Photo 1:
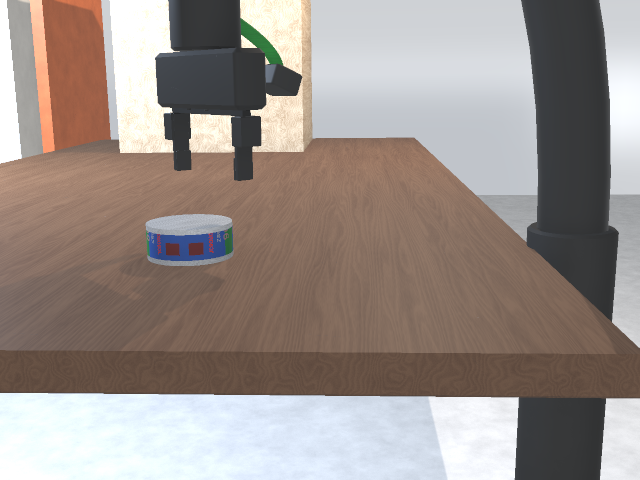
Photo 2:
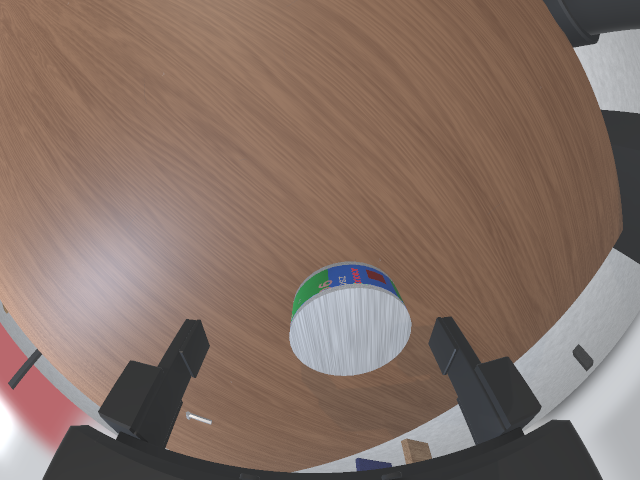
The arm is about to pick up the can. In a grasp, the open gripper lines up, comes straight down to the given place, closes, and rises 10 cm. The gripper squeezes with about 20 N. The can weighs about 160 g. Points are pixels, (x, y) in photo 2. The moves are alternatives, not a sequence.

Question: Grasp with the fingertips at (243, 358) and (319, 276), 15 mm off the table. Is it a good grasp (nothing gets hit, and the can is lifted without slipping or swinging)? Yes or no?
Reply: No

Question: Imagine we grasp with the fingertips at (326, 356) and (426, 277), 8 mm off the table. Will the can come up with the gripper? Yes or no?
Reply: Yes

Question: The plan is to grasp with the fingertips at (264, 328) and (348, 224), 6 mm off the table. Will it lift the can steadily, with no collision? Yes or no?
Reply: No

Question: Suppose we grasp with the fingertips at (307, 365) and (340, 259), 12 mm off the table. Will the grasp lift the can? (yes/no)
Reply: yes

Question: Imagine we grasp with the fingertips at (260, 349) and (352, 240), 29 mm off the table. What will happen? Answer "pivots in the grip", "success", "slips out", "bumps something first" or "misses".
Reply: slips out

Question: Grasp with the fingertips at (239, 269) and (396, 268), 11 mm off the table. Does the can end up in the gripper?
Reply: No.

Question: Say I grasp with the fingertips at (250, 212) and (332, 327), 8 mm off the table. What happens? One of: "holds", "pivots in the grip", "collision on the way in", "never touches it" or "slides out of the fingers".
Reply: collision on the way in

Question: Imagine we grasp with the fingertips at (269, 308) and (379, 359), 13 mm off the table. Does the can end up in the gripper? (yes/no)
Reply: yes

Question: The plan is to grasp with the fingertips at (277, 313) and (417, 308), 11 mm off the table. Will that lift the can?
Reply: Yes.

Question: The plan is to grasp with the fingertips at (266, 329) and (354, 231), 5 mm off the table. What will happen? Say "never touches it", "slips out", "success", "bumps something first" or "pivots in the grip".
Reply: slips out

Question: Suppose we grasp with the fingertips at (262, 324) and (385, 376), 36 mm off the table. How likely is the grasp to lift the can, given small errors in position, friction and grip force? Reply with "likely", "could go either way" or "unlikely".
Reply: could go either way
